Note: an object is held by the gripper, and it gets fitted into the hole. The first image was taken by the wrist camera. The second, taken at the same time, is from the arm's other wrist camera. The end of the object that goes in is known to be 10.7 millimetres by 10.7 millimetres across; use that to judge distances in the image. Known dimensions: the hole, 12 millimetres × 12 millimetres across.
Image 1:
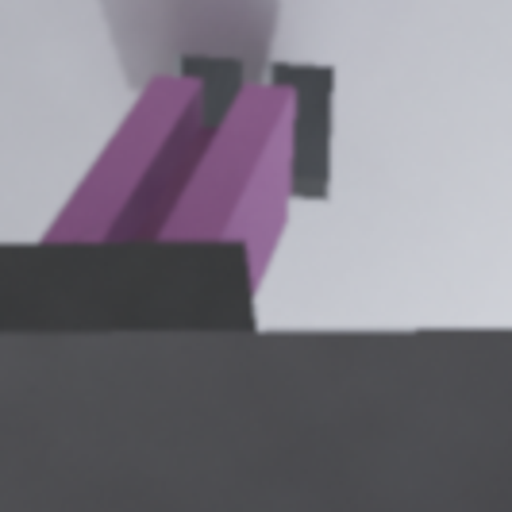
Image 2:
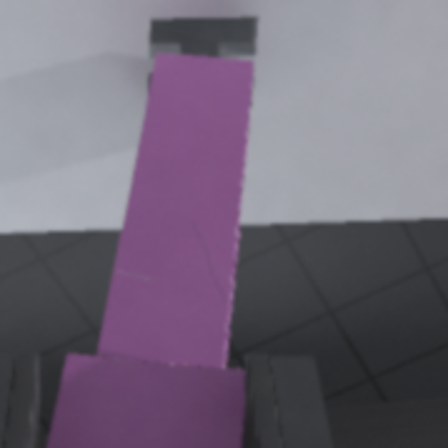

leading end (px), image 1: [221, 147]
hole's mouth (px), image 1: [253, 128]
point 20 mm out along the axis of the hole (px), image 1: [221, 277]
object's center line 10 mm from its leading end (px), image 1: [196, 194]
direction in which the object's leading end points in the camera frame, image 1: [0.21, -0.28, 0.94]
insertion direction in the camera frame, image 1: [0.15, -0.47, 0.87]
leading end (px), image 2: [203, 95]
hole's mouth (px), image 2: [202, 64]
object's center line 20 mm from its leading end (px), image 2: [186, 211]
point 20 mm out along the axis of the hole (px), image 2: [224, 166]
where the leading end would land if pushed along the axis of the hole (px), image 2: [200, 80]
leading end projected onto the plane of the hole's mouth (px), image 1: [227, 125]
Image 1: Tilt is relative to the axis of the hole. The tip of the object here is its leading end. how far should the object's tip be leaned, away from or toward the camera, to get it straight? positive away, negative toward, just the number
-10°
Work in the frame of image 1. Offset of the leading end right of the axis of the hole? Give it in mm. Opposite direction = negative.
-2.0
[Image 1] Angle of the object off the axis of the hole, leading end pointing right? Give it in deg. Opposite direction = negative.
6
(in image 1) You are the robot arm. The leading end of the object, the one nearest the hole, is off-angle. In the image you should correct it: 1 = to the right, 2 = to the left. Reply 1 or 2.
2
